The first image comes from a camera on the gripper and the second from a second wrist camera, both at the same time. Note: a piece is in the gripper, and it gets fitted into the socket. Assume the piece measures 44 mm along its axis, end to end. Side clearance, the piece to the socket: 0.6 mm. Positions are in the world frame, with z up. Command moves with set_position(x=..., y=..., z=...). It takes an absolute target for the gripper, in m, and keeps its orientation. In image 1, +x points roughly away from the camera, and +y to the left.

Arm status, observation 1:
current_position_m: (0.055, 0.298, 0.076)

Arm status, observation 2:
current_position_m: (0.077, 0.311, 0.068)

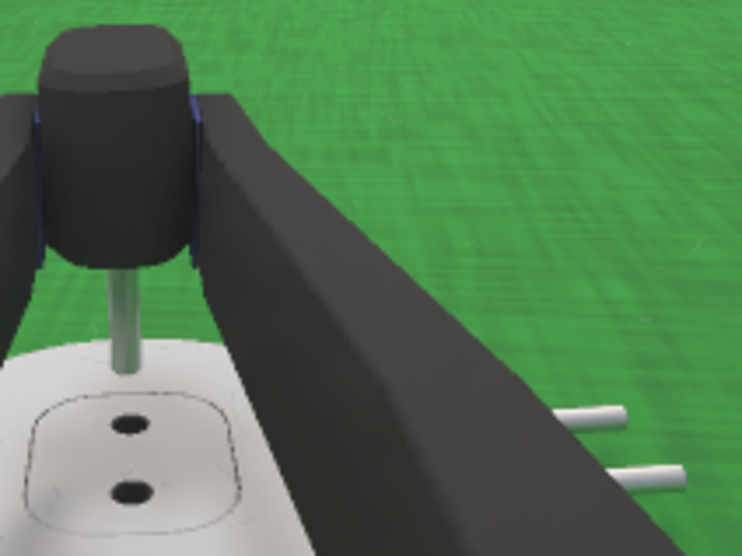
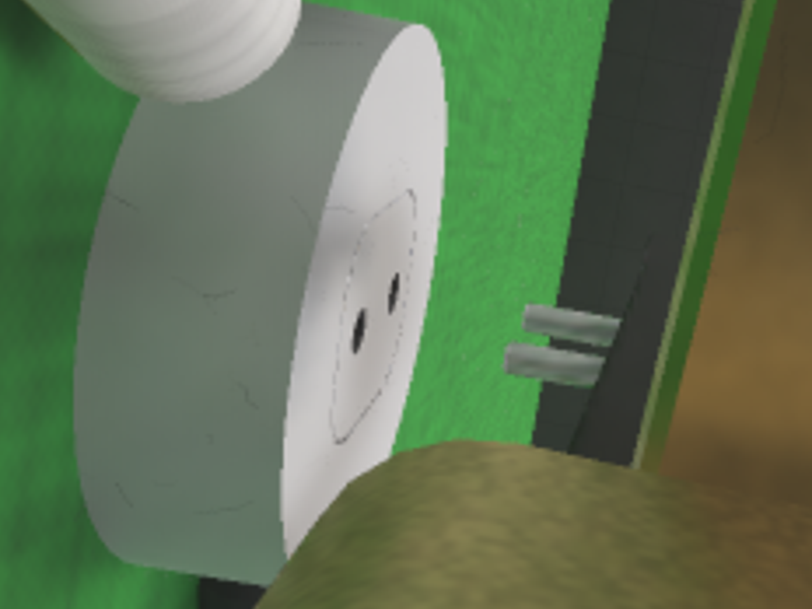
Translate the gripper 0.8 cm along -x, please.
set_position(x=0.069, y=0.311, z=0.068)
